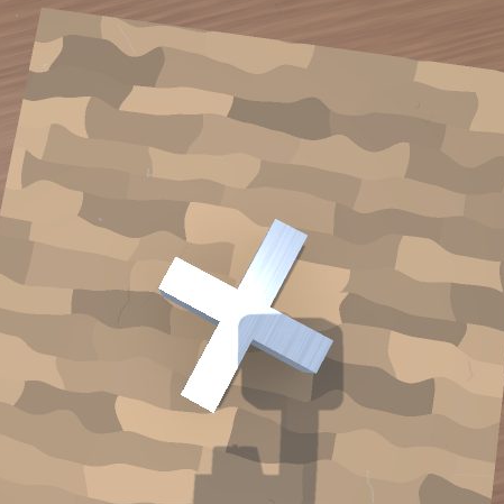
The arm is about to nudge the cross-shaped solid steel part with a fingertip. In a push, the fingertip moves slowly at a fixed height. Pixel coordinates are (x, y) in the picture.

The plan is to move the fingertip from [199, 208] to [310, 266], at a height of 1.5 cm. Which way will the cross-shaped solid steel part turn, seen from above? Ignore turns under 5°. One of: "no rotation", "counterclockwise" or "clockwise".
clockwise
